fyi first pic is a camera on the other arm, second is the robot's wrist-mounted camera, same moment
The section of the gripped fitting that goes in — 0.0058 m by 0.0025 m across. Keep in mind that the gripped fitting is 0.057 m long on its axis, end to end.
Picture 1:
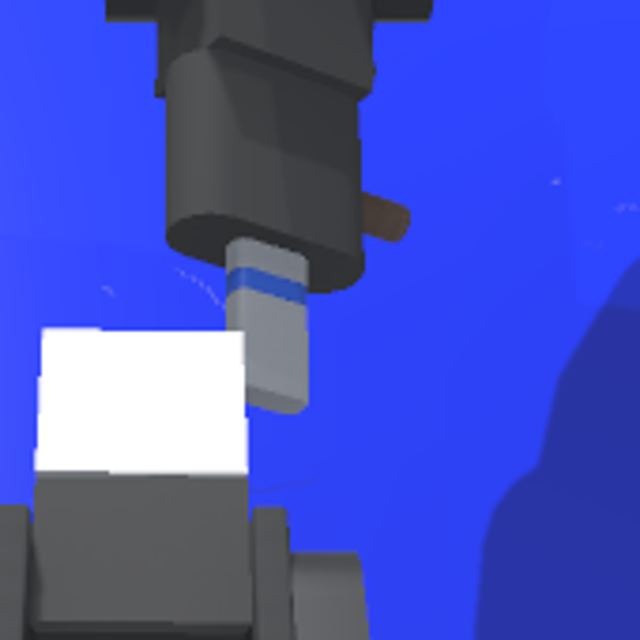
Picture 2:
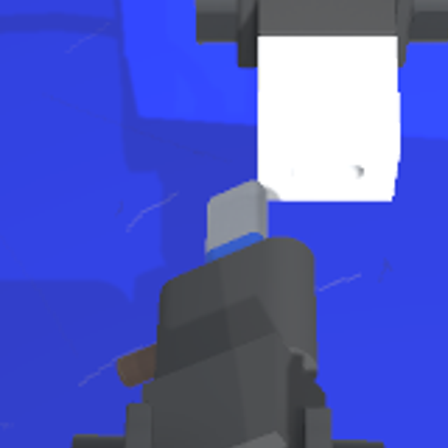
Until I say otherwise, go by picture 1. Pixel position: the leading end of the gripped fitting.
(267, 400)
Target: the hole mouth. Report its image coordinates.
(142, 382)
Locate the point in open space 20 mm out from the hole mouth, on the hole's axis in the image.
(143, 182)
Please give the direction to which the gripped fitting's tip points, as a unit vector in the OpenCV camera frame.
[-0.02, 0.91, -0.42]
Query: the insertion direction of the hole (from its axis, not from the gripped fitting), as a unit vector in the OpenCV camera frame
[-0.01, 0.74, -0.68]
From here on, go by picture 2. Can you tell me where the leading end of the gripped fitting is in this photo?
(237, 197)
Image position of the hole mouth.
(327, 174)
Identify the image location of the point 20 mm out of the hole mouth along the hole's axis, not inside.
(331, 369)
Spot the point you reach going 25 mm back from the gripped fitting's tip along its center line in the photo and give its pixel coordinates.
(234, 395)
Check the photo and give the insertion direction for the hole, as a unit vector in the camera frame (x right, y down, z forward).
[0.02, -0.91, 0.42]
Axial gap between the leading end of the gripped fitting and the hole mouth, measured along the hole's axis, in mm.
0.9 mm
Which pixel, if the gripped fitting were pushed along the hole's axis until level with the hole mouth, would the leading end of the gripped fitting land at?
(237, 188)
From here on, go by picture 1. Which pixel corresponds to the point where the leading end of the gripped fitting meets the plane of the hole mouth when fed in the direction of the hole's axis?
(268, 410)
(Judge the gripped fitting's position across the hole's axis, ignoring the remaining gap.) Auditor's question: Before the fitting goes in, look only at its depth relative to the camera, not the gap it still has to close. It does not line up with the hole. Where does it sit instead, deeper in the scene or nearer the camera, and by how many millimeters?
Deeper in the scene, 2.9 mm
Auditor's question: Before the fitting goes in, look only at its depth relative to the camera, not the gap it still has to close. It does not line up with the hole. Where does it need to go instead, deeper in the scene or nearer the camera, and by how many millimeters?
Nearer the camera, 2.9 mm
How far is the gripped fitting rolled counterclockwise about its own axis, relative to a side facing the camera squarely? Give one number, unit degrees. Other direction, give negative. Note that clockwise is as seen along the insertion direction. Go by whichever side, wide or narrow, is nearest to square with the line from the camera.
+33.9
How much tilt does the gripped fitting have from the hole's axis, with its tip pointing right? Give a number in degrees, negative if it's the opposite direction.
-1.0
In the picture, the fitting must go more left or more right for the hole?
More left
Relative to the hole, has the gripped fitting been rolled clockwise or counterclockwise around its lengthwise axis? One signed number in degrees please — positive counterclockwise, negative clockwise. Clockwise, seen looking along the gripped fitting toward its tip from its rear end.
+30.5
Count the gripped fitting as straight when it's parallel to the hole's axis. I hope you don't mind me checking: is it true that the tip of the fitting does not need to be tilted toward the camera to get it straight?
No
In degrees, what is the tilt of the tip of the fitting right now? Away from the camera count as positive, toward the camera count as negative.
+17.6°
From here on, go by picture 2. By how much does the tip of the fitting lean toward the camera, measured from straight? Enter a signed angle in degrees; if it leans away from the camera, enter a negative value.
-17.6°
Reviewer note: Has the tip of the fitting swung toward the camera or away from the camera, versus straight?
The tip has swung 17.6° away from the camera.
